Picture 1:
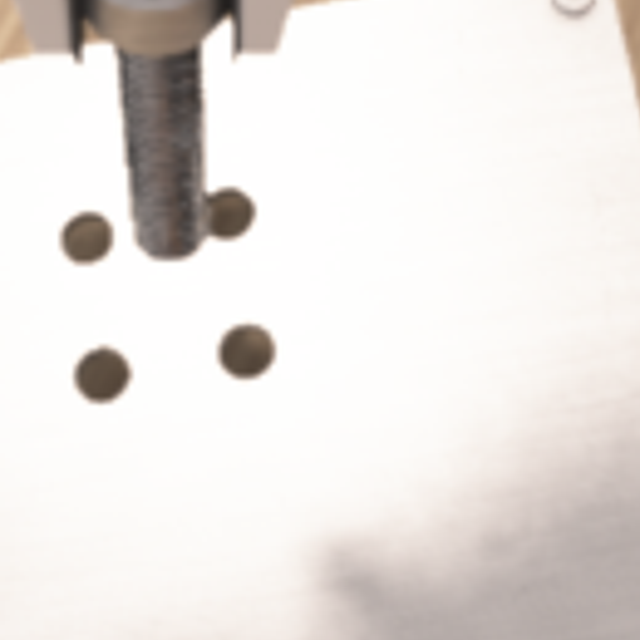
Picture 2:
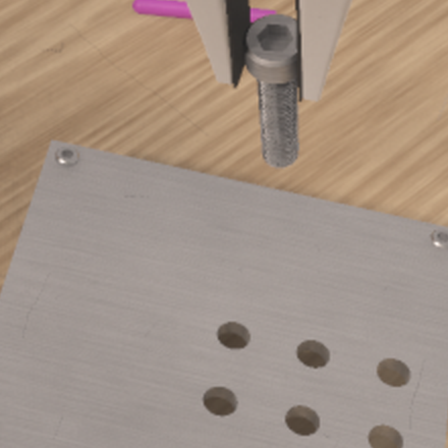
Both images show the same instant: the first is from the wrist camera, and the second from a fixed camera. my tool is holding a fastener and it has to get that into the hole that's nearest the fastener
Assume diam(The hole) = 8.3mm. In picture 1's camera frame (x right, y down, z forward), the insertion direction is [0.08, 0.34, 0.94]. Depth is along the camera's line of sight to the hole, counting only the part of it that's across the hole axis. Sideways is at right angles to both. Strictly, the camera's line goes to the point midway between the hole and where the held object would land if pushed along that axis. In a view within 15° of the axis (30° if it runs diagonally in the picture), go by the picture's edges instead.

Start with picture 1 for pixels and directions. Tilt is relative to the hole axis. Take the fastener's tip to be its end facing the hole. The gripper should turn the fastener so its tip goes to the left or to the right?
So the tip goes to the right.
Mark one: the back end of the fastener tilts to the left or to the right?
right
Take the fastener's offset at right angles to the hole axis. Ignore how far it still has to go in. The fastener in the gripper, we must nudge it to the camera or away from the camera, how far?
Away from the camera, 4.4 mm.
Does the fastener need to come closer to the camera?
No.
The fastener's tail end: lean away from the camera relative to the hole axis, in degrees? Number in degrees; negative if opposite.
+9
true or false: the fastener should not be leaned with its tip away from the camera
false
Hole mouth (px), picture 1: (246, 351)
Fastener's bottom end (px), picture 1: (169, 233)
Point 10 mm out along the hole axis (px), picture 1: (235, 330)
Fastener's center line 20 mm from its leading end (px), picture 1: (162, 111)
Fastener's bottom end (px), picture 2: (280, 153)
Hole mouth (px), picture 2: (233, 335)
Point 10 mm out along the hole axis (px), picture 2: (240, 311)
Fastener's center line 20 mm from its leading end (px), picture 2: (278, 101)
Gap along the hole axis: 61.3 mm
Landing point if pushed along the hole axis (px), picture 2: (236, 320)
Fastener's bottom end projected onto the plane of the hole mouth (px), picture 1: (251, 384)
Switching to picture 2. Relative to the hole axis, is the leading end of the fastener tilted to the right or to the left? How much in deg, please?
9° right
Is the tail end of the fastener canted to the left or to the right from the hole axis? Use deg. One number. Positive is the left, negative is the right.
+9
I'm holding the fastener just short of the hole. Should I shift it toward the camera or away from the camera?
I should shift it toward the camera.
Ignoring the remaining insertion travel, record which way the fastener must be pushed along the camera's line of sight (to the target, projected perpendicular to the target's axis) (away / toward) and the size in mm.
Toward, 4.6 mm
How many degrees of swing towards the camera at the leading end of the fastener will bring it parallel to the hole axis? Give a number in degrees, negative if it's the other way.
+13
